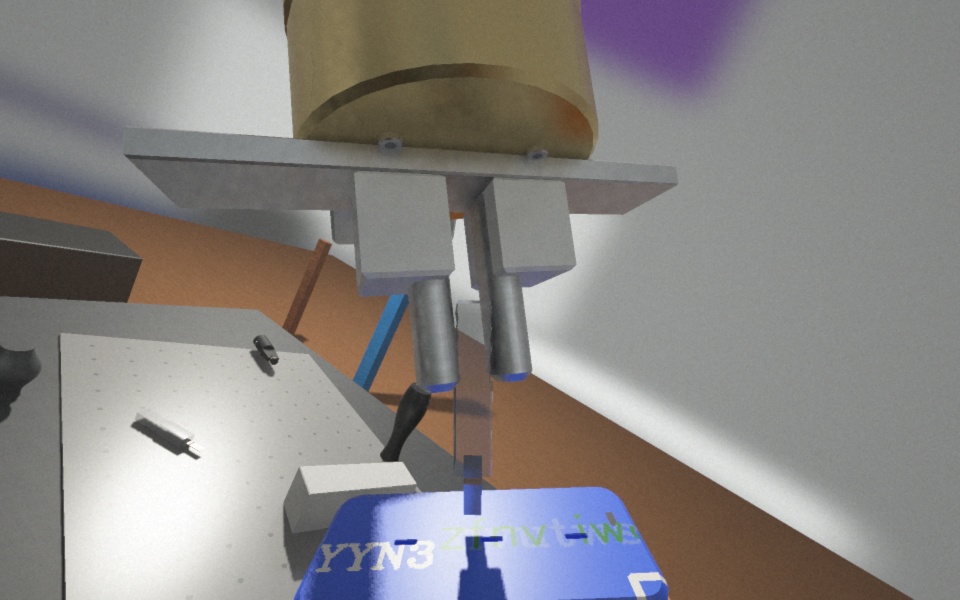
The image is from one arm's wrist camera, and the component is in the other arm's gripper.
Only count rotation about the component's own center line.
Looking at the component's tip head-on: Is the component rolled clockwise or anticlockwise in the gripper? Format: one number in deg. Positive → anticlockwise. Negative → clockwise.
21

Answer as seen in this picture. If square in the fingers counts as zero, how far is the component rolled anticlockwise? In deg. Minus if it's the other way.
-21

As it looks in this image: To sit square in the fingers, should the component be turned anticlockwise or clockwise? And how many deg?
Anticlockwise, 21°

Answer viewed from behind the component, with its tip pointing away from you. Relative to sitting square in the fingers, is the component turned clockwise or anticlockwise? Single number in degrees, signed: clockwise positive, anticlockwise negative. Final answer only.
21
